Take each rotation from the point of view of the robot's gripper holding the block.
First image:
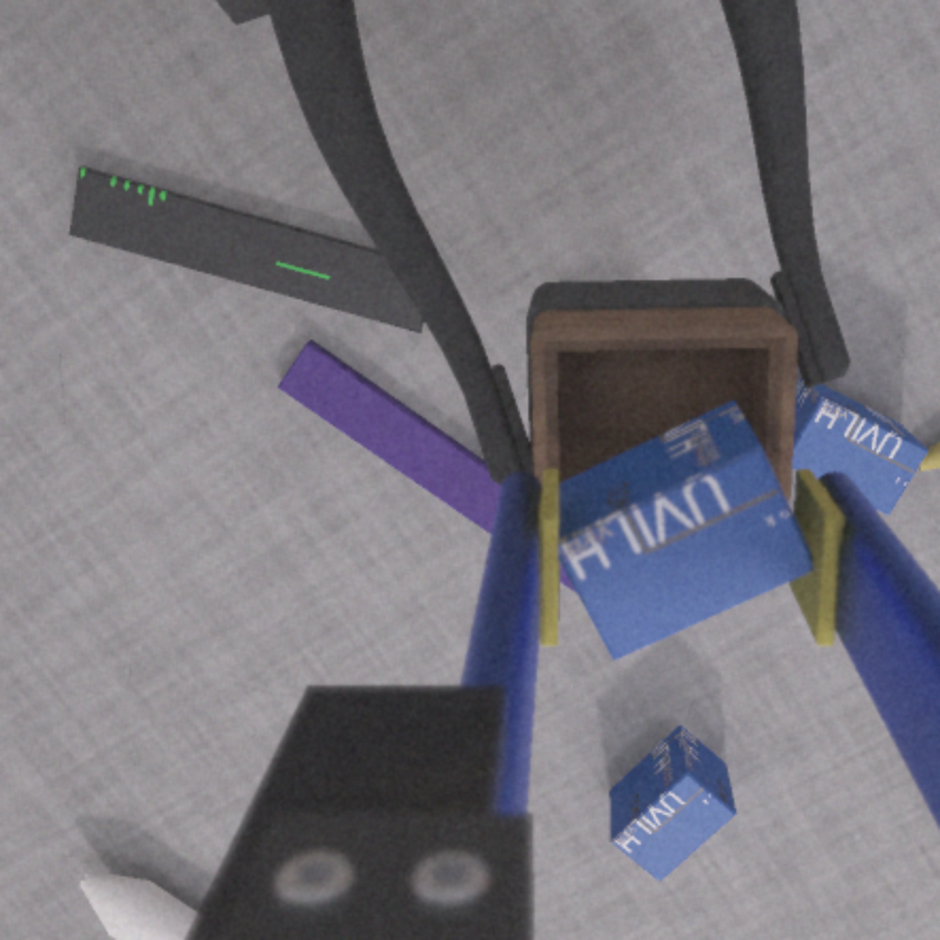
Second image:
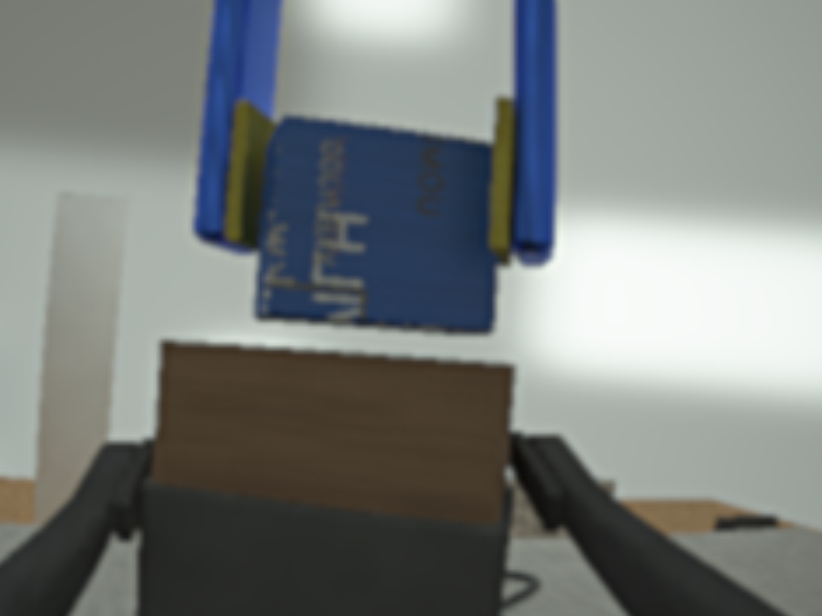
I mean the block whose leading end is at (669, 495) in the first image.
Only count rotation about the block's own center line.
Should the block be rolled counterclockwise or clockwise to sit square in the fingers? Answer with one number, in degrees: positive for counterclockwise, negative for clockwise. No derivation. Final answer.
-27
